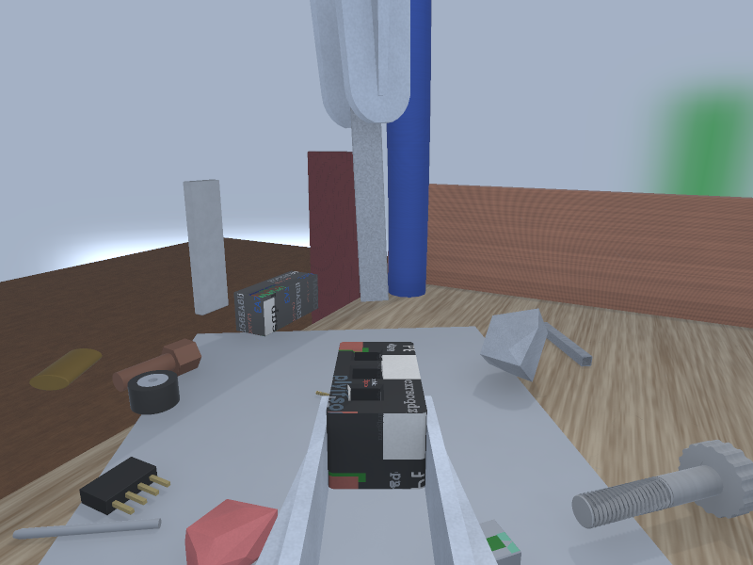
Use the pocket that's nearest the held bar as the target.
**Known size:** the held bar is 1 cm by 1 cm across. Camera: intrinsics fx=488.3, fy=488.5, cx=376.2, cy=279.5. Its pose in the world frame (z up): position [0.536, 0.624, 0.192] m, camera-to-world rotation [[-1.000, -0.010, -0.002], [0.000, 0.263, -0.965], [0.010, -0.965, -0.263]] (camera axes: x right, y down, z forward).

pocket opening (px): (366, 371)
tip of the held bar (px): (374, 297)
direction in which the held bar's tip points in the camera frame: [0.05, 0.97, 0.22]
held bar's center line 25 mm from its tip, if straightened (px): (374, 229)
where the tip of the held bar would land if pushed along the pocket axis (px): (374, 368)
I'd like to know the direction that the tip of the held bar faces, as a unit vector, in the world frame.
[-0.06, 0.04, -1.00]
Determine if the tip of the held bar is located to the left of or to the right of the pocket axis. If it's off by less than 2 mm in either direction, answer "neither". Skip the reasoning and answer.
right
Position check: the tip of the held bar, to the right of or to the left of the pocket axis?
right
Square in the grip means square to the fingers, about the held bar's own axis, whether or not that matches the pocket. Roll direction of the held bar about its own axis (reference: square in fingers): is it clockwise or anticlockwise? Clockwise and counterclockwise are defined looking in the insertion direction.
clockwise
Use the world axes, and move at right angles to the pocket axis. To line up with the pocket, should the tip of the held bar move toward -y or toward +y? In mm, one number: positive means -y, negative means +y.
-3.0
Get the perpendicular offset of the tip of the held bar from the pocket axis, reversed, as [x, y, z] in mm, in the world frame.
[3.0, 3.0, 0.1]
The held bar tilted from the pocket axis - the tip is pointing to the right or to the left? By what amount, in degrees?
3 degrees right
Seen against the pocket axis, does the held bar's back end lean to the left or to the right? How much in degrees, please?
3 degrees left
